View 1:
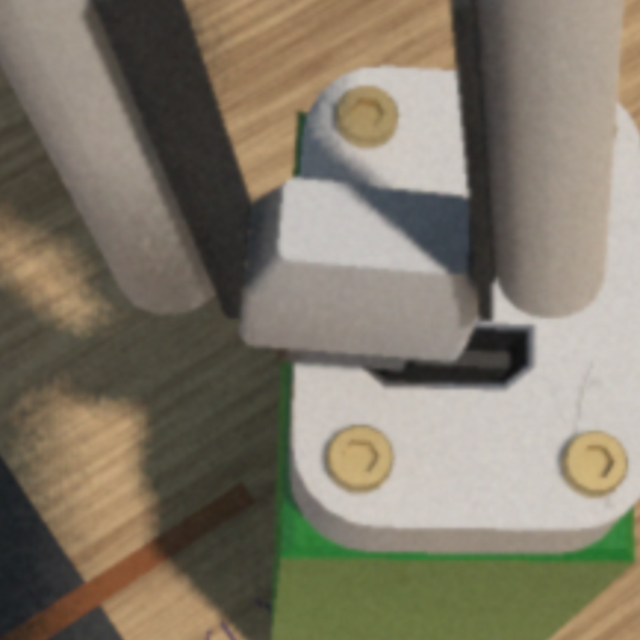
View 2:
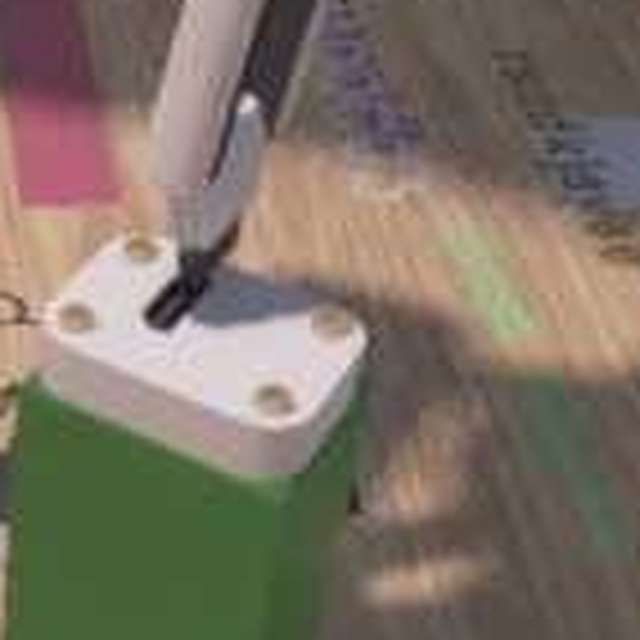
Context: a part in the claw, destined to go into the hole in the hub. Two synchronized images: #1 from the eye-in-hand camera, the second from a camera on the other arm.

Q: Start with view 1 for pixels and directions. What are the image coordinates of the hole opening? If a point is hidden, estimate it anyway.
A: (445,355)
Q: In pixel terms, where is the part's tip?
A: (345,340)
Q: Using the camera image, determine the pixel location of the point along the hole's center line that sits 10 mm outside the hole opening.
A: (459,317)
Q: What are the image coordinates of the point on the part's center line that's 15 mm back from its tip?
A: (360,282)
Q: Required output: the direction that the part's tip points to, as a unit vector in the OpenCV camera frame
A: [-0.22, 0.32, 0.92]
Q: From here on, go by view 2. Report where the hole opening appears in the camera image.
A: (174,300)
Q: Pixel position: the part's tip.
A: (203,262)
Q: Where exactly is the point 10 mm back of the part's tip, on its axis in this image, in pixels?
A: (209,209)
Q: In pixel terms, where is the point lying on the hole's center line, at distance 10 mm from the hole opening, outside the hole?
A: (181,247)
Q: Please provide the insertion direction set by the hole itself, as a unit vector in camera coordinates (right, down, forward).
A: [0.01, 0.80, 0.60]
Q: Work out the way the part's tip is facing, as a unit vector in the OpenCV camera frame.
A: [0.03, 0.79, 0.61]
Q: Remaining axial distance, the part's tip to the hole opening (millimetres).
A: 1.8 mm
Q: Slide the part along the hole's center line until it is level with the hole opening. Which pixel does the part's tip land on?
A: (202,271)
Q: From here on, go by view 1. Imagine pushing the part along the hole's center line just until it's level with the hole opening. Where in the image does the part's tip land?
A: (343,347)
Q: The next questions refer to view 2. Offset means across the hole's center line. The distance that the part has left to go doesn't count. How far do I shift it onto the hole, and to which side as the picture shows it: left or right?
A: 3.6 mm to the left
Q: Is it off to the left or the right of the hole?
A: right
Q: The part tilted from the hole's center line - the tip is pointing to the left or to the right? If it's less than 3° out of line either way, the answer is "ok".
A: ok
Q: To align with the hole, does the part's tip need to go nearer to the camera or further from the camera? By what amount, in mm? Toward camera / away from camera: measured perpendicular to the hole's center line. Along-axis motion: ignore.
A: nearer, 7.9 mm
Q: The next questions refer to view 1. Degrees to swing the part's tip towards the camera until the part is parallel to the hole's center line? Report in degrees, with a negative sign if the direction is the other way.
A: 1
